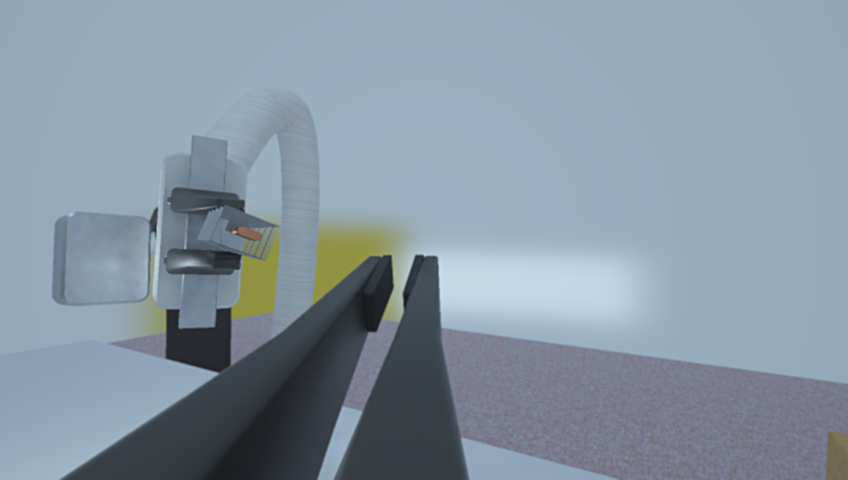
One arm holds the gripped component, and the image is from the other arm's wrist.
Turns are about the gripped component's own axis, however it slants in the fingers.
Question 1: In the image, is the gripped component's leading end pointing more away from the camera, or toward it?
Toward
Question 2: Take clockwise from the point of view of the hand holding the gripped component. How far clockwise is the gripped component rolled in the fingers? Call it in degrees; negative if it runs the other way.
-18.0
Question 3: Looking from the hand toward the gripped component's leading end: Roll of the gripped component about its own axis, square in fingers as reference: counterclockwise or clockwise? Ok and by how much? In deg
Counterclockwise, 18.0°
